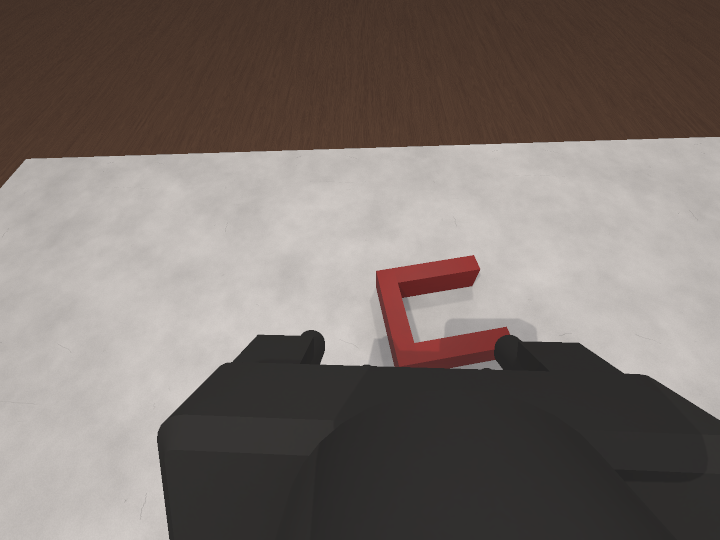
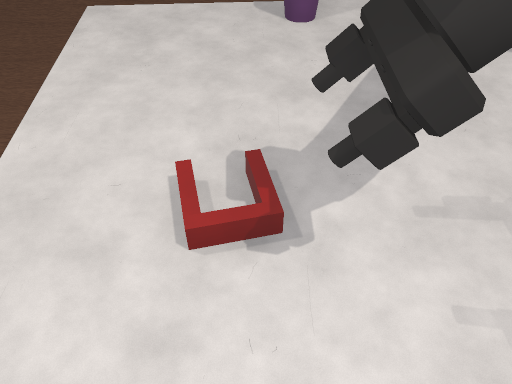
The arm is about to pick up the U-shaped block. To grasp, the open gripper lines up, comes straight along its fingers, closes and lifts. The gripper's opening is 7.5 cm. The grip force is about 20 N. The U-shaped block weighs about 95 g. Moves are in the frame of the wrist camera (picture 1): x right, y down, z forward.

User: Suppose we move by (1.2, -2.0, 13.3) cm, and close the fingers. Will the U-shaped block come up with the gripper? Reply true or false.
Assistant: true
